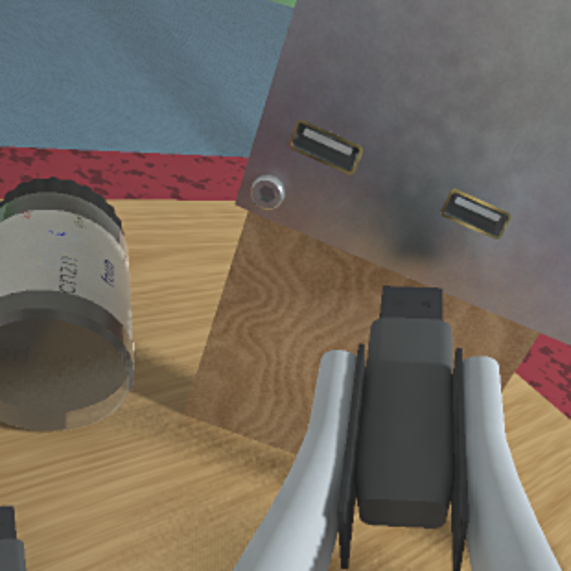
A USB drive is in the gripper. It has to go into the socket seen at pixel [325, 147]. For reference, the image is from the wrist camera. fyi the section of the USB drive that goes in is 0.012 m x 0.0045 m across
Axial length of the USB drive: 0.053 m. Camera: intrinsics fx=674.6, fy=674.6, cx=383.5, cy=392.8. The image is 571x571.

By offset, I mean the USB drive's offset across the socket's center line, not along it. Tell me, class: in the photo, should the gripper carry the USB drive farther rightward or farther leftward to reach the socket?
It should carry it farther leftward.
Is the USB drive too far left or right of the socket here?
right
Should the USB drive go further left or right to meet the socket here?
left
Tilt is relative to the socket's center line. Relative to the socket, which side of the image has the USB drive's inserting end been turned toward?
Left
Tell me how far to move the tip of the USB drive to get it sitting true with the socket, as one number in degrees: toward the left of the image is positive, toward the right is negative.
-2°
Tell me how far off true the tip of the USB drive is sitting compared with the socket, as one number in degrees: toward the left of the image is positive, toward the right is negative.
2°
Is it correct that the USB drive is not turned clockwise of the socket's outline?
Yes
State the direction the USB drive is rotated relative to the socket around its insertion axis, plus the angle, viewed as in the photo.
counterclockwise, 22°
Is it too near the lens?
No
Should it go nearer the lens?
Yes
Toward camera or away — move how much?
22.2 mm toward the camera.
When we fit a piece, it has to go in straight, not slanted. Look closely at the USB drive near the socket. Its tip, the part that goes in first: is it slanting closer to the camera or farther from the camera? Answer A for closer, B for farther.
A
